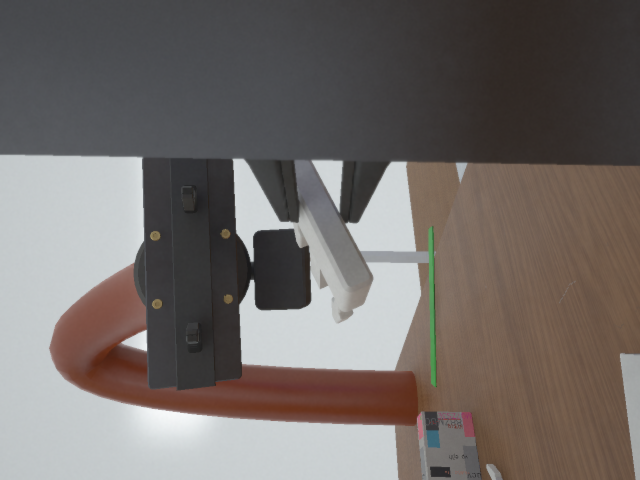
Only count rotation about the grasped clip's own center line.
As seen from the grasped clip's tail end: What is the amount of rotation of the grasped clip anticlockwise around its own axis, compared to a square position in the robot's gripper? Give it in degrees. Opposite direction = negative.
26
